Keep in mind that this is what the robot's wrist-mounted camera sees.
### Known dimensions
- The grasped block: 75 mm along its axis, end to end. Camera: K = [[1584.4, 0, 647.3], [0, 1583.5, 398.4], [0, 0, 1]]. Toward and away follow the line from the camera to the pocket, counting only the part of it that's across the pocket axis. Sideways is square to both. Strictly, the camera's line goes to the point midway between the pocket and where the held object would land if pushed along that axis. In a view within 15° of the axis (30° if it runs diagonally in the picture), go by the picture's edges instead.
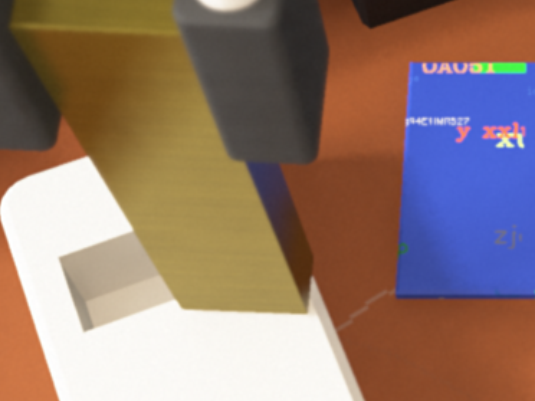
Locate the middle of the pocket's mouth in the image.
(146, 267)
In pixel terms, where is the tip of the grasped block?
(248, 284)
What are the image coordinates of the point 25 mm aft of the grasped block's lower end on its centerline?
(212, 209)
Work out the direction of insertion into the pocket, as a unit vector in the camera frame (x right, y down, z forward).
[-0.02, 0.42, 0.91]
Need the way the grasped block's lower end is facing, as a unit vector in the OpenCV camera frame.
[-0.05, 0.32, 0.95]
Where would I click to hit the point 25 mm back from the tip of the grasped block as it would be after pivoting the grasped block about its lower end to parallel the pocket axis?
(209, 190)
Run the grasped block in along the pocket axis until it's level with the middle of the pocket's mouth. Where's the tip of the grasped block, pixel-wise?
(249, 287)
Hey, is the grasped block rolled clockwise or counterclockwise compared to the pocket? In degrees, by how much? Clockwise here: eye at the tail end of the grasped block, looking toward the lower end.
25° clockwise
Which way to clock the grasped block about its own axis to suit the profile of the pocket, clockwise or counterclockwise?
Counterclockwise
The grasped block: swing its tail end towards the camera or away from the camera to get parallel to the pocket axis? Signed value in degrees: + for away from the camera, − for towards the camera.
6
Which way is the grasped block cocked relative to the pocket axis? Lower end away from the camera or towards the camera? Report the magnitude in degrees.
6° away
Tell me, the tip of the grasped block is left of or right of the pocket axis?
Right
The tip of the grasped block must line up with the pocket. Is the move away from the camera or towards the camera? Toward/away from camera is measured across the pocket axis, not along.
Away
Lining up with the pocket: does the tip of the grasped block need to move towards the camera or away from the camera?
Away
